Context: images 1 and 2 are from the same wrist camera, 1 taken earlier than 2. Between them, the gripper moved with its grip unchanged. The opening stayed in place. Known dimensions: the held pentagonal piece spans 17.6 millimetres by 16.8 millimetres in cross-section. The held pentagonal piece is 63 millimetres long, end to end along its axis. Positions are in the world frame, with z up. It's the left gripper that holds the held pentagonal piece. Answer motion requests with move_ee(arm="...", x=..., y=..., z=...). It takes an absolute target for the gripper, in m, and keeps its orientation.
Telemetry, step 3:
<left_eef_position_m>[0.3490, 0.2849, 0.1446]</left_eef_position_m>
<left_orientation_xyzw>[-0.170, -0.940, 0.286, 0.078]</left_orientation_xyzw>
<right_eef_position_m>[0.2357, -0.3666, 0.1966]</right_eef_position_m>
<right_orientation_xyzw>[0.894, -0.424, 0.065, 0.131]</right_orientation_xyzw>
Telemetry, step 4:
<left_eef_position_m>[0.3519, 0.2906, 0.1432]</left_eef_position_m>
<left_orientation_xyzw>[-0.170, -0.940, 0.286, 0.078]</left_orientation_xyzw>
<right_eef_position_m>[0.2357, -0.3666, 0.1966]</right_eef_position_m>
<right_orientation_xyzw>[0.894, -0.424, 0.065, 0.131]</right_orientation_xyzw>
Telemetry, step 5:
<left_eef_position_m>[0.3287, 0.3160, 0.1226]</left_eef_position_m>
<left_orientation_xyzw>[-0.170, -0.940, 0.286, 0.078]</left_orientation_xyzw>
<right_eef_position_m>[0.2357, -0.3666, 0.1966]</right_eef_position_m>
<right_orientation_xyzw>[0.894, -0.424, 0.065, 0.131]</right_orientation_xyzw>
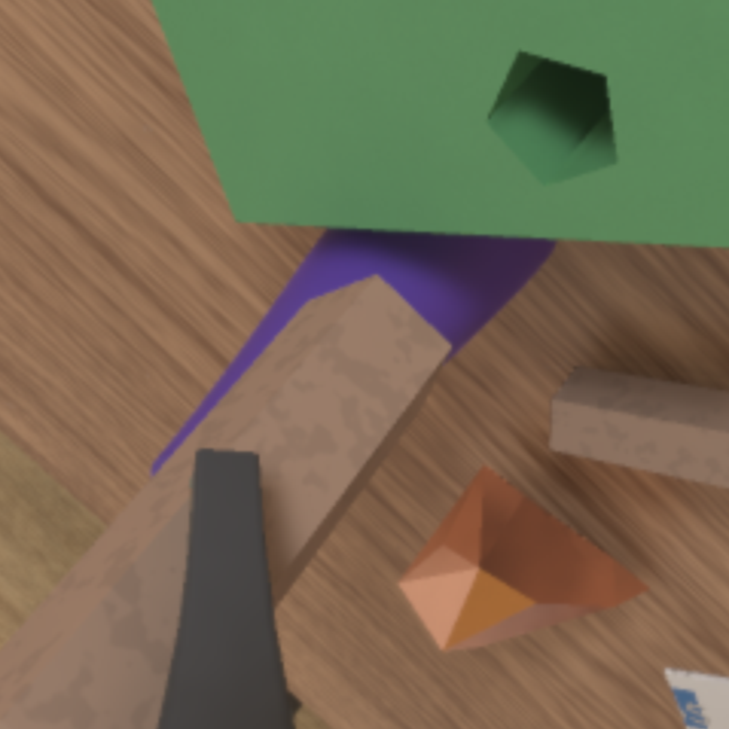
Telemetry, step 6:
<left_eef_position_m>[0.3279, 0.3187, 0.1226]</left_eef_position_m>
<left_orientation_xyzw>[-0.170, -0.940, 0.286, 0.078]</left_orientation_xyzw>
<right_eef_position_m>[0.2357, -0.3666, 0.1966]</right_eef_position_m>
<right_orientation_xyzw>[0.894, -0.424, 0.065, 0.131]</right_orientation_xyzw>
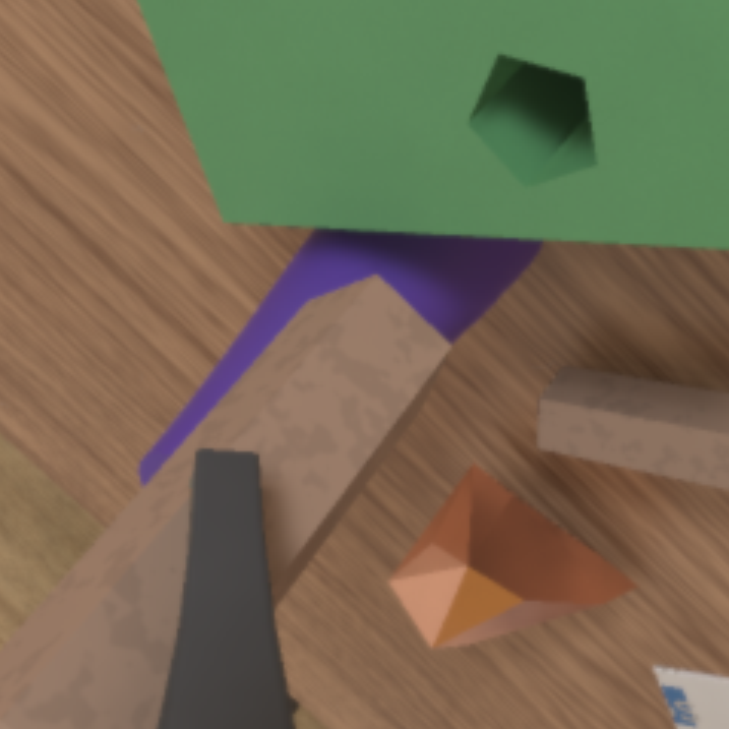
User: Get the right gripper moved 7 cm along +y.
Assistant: move_ee(arm="right", x=0.2357, y=-0.2966, z=0.1966)
